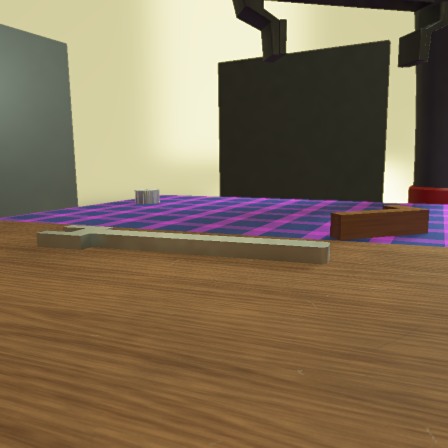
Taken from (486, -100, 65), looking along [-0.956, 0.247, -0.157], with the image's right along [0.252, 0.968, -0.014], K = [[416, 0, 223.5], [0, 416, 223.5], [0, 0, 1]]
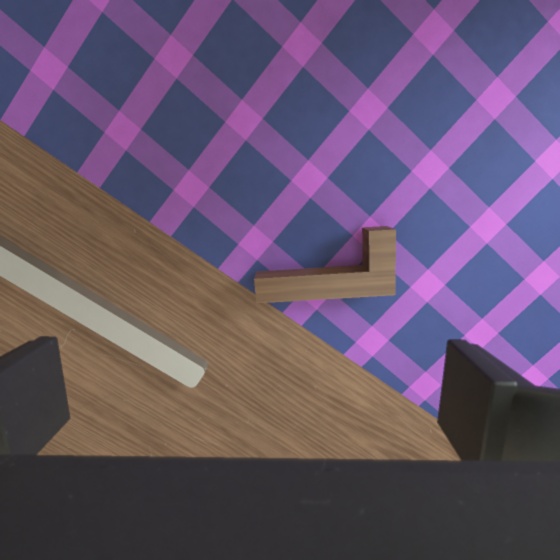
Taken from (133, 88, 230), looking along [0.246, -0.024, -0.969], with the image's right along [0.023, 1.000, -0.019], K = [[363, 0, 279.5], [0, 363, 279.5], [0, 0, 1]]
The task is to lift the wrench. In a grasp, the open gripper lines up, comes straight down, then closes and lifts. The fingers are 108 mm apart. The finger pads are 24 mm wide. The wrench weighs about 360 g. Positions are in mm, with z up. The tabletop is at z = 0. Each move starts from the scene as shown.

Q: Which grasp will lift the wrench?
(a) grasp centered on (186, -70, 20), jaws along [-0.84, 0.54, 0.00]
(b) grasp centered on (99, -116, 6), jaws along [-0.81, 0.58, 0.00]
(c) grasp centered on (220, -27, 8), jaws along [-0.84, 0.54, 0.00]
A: (c)
